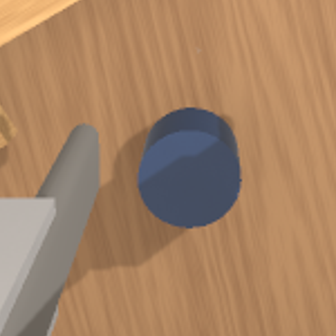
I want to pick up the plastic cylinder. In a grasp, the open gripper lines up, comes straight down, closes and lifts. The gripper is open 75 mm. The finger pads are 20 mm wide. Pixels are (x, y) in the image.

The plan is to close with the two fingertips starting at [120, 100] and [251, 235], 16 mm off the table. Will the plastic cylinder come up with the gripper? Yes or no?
Yes
